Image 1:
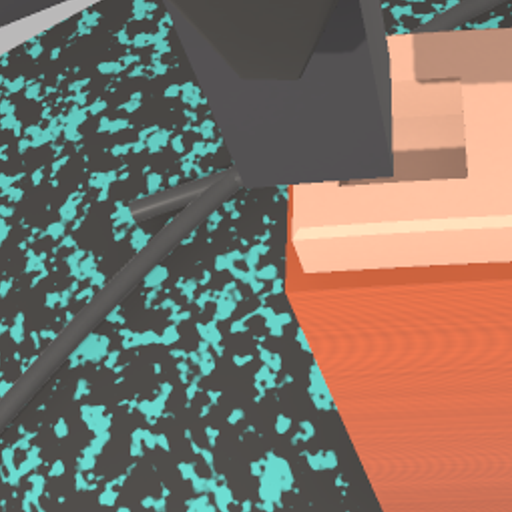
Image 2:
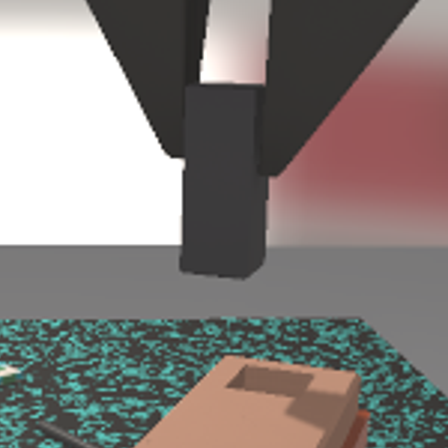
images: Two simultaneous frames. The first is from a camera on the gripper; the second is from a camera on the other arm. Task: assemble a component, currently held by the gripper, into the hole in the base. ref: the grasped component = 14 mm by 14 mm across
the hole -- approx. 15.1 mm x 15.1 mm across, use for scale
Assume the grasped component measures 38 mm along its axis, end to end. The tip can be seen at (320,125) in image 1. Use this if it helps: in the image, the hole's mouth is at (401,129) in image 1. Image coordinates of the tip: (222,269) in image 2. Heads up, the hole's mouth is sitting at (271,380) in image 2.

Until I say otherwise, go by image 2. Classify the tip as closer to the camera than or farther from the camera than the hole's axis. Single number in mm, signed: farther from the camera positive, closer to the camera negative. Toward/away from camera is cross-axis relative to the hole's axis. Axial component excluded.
+9.4
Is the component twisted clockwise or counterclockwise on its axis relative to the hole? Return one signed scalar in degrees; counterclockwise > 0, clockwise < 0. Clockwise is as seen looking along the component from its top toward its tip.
0.0
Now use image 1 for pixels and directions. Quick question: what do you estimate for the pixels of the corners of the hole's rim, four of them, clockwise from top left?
(339,85), (460,76), (468,178), (338,186)
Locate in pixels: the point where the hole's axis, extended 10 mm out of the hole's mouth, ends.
(393,78)
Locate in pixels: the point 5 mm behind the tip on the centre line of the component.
(311,95)
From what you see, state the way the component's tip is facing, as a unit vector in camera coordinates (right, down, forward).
[0.13, 0.30, 0.94]
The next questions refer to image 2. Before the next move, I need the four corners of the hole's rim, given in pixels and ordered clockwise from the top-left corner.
(245,364), (316,374), (300,398), (224,387)
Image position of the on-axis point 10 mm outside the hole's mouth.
(275,332)
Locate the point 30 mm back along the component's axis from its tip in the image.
(228,122)
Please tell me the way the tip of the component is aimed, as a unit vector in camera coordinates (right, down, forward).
[-0.02, 0.97, 0.23]
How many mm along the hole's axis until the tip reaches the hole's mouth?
19.9 mm
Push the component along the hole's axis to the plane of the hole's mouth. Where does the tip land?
(218,362)
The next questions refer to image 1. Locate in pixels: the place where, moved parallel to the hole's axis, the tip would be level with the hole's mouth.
(348,226)
